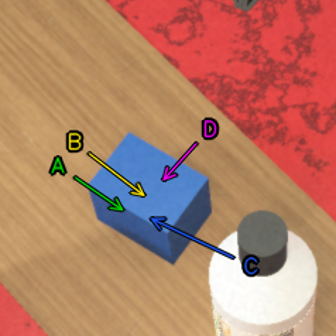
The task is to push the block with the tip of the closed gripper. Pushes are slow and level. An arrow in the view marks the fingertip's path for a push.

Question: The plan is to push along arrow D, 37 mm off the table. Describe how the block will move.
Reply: It slides along with almost no turn.
